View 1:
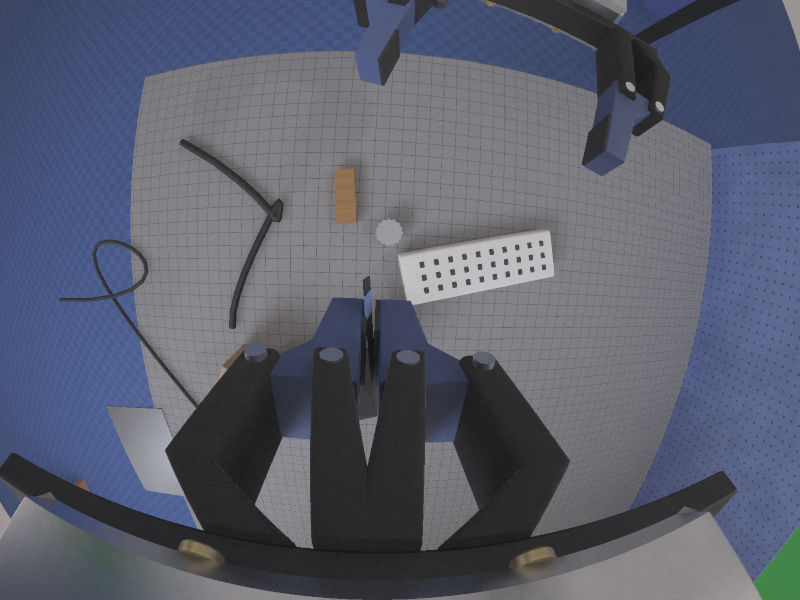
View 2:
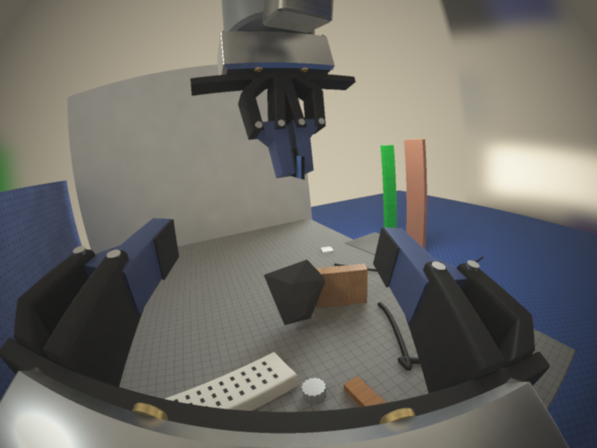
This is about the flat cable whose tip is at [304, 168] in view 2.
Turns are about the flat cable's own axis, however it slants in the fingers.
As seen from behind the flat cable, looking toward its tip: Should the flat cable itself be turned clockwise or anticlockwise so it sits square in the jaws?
clockwise
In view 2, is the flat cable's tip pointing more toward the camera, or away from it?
toward
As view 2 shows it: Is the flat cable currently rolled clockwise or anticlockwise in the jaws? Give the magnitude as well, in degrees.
clockwise, 4°
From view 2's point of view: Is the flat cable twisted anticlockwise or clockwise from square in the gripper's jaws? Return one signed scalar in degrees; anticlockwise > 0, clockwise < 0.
-4
